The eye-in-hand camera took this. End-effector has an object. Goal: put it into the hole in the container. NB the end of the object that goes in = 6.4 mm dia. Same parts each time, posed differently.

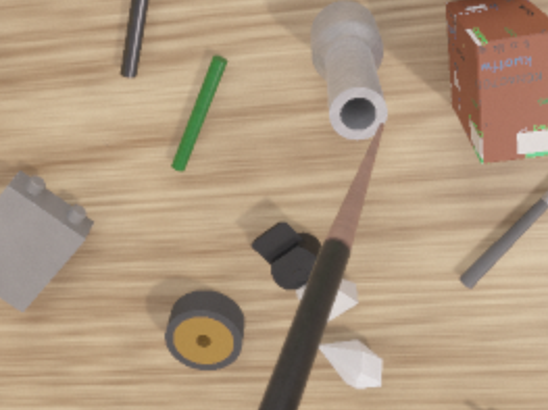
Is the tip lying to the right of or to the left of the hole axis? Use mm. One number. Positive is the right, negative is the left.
6.1
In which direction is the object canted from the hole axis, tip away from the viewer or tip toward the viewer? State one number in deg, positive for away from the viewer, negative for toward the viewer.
-7
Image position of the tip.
(382, 124)

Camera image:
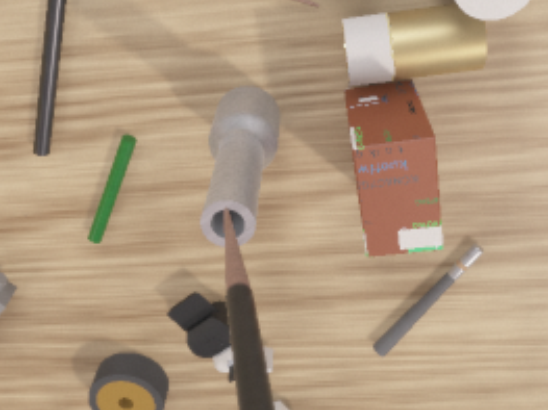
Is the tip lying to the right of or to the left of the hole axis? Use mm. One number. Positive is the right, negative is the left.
-1.4
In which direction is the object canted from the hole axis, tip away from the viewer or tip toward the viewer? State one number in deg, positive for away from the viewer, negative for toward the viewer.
9
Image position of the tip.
(226, 209)

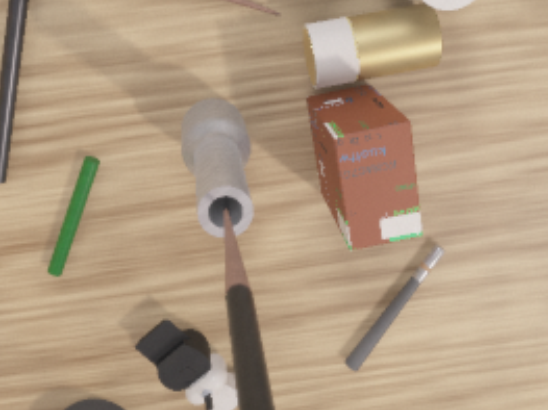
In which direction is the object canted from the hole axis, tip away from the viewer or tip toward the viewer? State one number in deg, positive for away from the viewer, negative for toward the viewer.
0
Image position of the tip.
(225, 211)

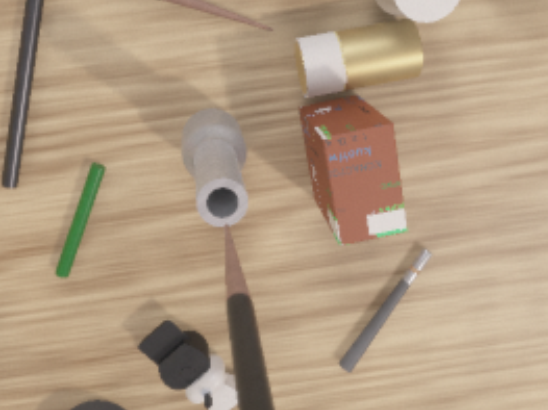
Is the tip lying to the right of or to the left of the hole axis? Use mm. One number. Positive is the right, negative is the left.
0.0
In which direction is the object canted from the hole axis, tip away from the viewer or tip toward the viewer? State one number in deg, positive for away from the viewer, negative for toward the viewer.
0
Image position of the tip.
(226, 225)

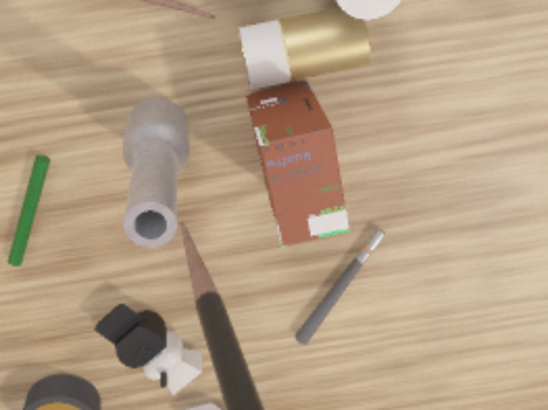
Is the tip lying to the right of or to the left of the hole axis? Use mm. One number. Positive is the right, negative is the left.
9.9
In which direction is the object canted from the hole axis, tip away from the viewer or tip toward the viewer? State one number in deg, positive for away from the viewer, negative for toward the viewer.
8
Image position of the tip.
(181, 222)

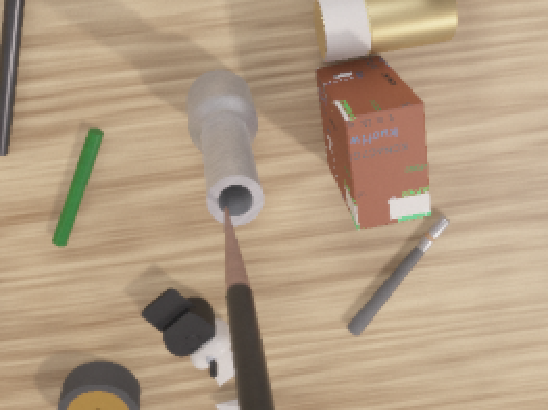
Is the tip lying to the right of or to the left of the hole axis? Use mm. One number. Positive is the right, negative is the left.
-3.3
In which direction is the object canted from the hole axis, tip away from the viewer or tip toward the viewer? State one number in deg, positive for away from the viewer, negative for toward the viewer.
6
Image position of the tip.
(226, 209)

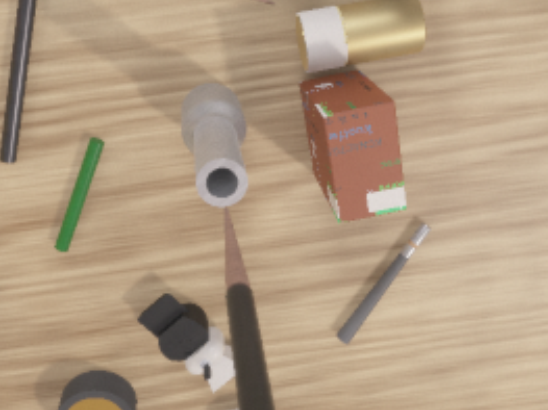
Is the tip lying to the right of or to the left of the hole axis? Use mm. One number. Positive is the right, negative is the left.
0.0
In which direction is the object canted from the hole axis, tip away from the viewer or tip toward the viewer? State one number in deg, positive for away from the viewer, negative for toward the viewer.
0
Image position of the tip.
(226, 209)
